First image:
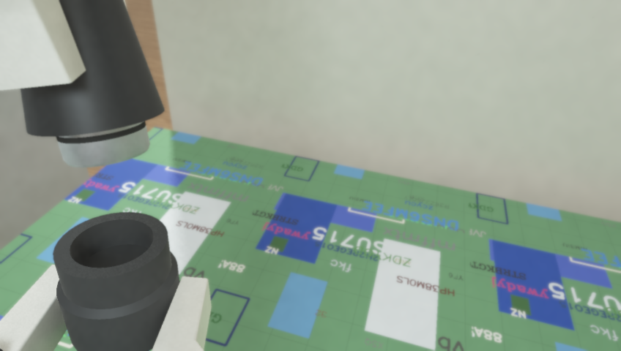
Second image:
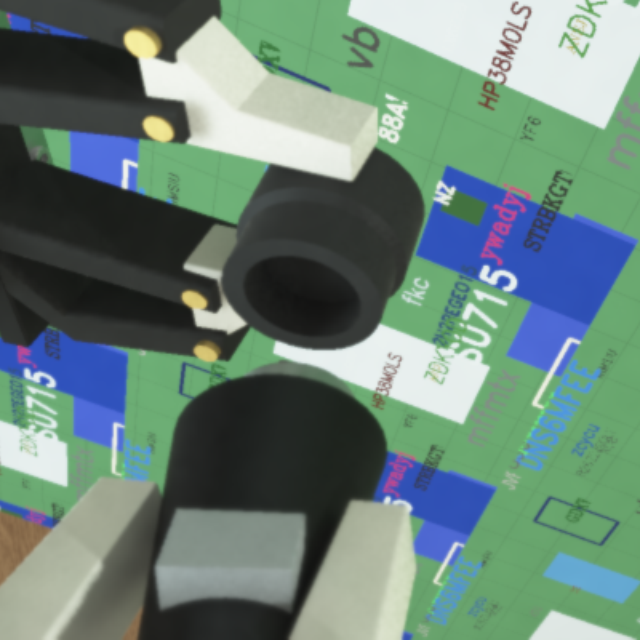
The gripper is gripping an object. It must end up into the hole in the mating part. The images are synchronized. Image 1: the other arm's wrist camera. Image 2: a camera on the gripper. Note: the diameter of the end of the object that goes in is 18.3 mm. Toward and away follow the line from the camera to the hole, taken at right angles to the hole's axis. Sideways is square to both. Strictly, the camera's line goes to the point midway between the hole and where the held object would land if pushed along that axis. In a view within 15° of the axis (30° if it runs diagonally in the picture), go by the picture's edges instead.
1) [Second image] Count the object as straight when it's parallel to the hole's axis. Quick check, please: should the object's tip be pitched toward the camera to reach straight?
Yes
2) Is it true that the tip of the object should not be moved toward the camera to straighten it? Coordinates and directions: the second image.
No
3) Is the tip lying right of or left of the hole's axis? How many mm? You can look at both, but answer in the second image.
5.1 mm right
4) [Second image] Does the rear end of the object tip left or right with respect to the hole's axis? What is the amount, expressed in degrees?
4° right
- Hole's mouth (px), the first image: [113, 241]
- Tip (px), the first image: [109, 154]
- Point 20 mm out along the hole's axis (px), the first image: [98, 169]
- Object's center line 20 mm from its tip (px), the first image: [85, 65]
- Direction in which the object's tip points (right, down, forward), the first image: [0.08, 0.93, 0.37]
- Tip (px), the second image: [294, 406]
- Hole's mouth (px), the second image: [302, 298]
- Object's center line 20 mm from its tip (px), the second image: [264, 516]
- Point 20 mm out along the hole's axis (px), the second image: [260, 394]
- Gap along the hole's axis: 21.3 mm
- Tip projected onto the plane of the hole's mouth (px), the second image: [336, 303]
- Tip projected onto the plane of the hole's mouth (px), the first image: [123, 228]
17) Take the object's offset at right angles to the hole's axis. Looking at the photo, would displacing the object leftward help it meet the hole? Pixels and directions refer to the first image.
Yes
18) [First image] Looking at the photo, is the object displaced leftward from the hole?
No
